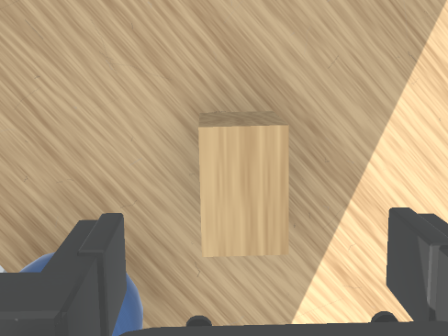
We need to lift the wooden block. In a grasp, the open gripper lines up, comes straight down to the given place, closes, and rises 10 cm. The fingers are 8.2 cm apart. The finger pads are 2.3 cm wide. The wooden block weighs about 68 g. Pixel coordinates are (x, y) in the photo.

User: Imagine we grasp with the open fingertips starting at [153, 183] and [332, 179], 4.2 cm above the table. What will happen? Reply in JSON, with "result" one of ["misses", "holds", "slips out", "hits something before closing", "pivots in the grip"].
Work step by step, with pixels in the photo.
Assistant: Way in: clear.
The fingers overlap it by 0.6 cm from their tips.
Width at the pads: 3.9 cm
Once gripped, the pads press on it head-on.
Weight: about 68 g
Center of mass: [240, 177], 0.3 cm horizontally from the middle of where it's gripped
The pads can hold that.
Answer: {"result": "holds"}
